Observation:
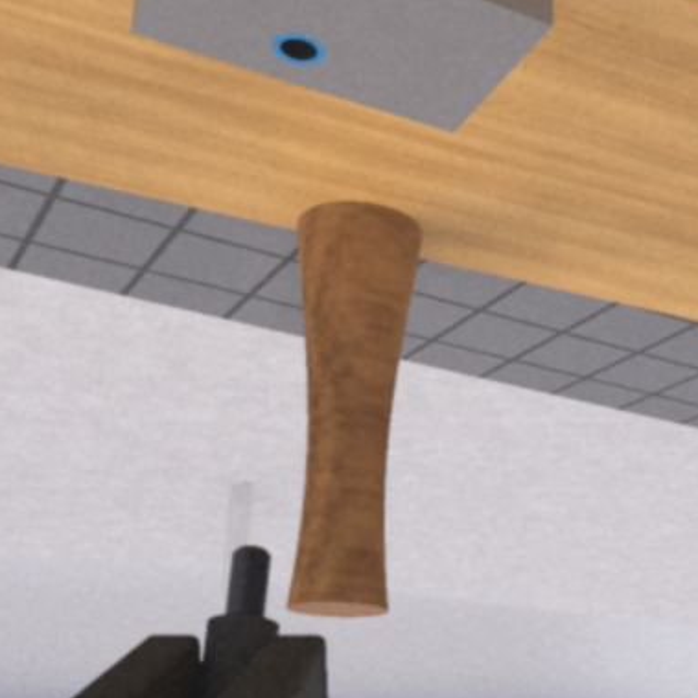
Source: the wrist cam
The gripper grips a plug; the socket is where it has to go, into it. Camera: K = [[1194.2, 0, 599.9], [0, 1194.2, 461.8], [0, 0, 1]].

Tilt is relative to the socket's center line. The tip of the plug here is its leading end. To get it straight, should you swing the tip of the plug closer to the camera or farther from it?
closer

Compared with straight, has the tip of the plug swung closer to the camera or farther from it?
farther

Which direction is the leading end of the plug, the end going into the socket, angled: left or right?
right

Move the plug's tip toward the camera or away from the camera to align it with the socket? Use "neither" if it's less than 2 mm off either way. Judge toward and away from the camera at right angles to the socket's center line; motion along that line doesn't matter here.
neither

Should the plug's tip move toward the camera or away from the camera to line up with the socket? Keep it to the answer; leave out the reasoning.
Away
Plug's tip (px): (252,549)
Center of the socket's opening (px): (298,49)
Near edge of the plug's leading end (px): (252,545)
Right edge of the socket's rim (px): (317,52)
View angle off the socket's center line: 56°
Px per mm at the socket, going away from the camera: 3.6
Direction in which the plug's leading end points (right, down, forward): [-0.01, -0.92, 0.40]
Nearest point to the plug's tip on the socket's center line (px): (258,551)
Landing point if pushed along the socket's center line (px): (293,43)
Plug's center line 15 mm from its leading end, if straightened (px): (244,654)
